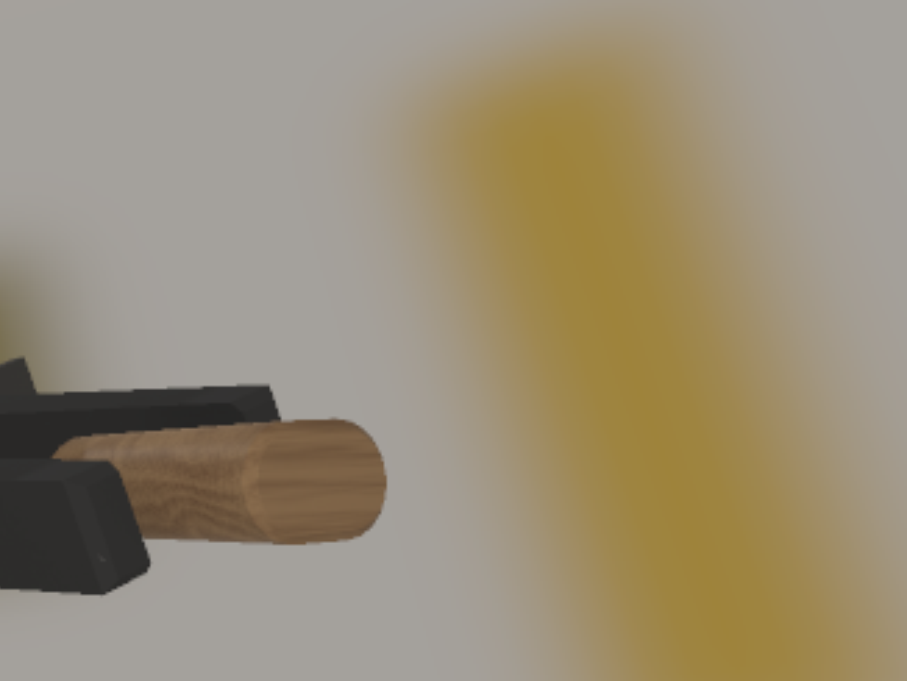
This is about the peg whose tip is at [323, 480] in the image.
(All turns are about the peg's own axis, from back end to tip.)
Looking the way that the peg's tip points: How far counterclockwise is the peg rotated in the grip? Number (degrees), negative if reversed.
+19

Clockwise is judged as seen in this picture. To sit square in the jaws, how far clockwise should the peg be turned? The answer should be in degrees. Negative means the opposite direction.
-19

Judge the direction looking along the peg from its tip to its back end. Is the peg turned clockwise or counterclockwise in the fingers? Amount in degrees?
clockwise, 19°
